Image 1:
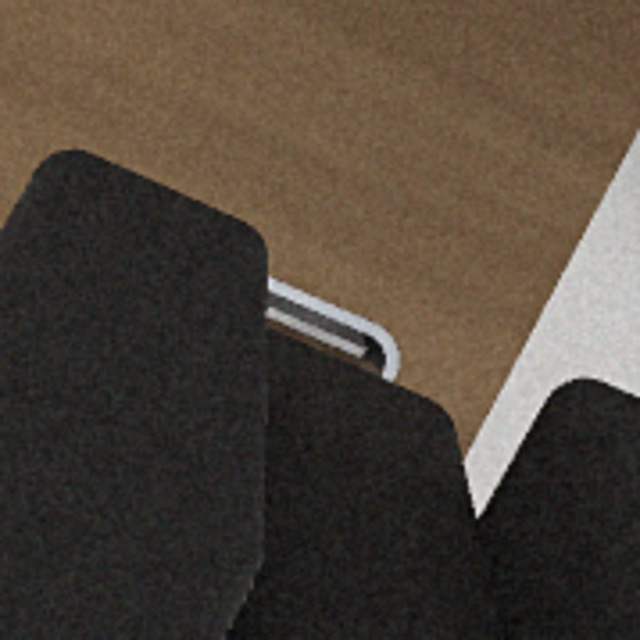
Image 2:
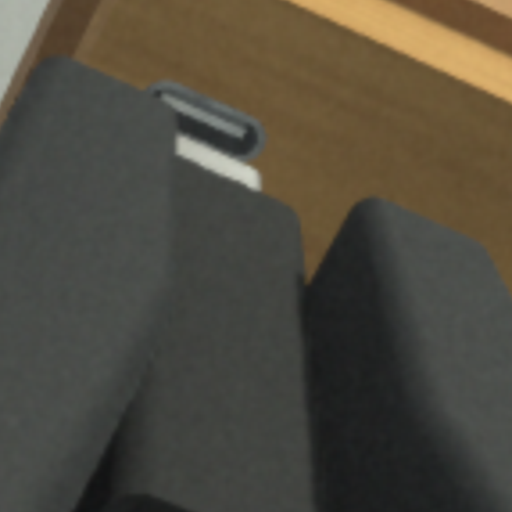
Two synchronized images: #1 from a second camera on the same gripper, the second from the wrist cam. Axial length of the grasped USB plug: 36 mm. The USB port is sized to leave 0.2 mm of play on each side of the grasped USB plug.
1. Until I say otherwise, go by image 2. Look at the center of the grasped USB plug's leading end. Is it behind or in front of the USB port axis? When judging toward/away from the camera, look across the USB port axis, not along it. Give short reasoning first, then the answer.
Image 2: tip at (205, 162), USB port at (202, 121)
Image 1: tip at (295, 356), USB port at (297, 334)
Let g be the gap along the axis, d the offset away from image 2's camera, and s the offset to the right in image 2
s ≈ 0.3 mm
In image 2 it looks 2.8 mm out along the axis: 0.48 g + 0.88 d = 2.8
In image 1 it looks 0.9 mm out along the axis: 0.42 g - 0.91 d - 0.09 s = 0.9
Solving: g = 4.2 mm, d = 0.9 mm
=> Behind

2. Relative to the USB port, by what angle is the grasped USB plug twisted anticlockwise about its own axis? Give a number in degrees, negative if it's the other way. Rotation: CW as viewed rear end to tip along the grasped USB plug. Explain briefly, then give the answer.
Across its tip, its midline runs from (152, 139) to (258, 186)
Matched to the USB port, that would run from (152, 139) to (258, 186)
So it's rolled about 0°
=> 0

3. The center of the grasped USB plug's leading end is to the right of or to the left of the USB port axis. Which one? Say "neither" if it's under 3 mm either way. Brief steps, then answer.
Tip at (205, 162), USB port at (202, 121)
Gap along the axis ≈ 4.1 mm
Pushed straight in, it lands at (206, 133)
Its miss has a component of 3.6 px to the right
Scale that way ≈ 13.76 px/mm
Offset = 3.6 / 13.76 = 0.3 mm
=> neither

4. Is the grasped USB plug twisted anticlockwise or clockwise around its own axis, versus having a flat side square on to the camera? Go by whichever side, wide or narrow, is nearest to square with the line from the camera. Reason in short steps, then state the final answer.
Across its tip, its midline runs from (152, 139) to (258, 186)
Square to the camera, that would run from (147, 161) to (264, 164)
So it's rolled about 25° clockwise
=> Clockwise

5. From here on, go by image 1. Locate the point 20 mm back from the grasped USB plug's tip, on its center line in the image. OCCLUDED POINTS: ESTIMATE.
(318, 612)

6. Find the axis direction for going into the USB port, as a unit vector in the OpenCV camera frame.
[0.00, -0.19, 0.98]

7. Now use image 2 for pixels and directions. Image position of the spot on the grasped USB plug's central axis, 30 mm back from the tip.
(201, 491)

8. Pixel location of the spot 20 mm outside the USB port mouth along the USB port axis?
(199, 292)

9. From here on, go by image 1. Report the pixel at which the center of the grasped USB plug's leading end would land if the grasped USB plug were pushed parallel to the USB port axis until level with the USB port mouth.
(291, 316)
